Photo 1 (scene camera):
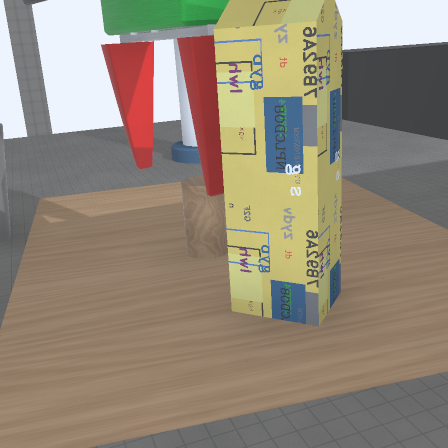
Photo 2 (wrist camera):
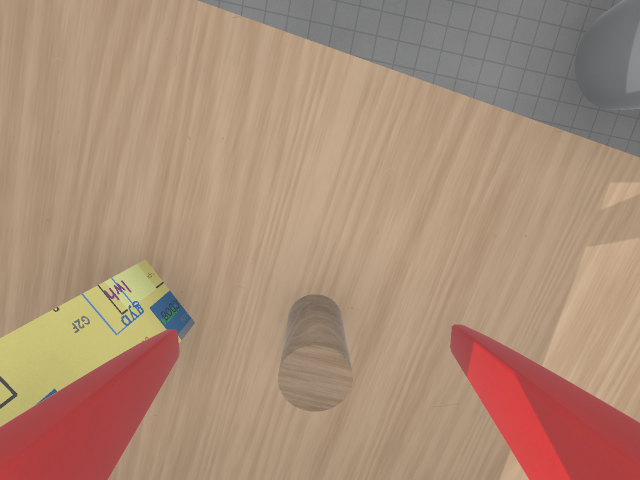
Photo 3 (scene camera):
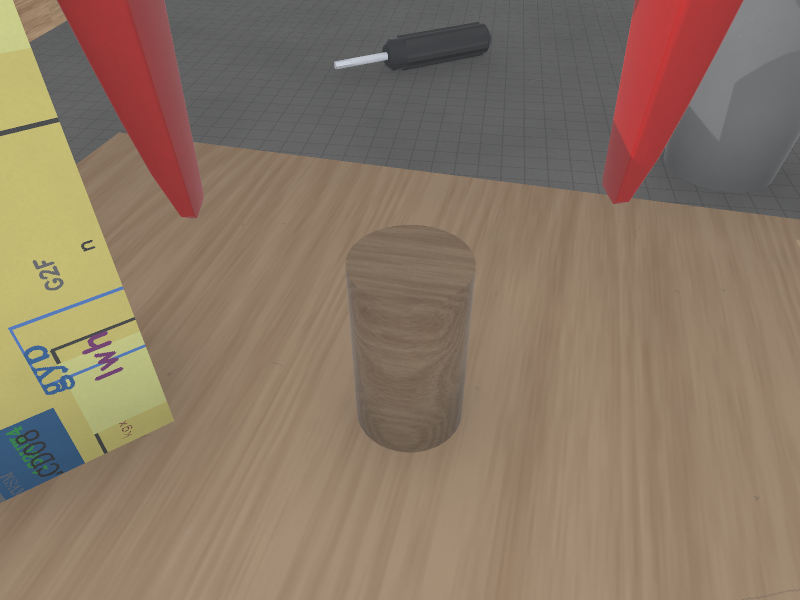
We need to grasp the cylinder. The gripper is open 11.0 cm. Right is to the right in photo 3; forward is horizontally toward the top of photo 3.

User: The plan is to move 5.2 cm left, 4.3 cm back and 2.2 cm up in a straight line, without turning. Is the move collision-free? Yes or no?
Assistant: No
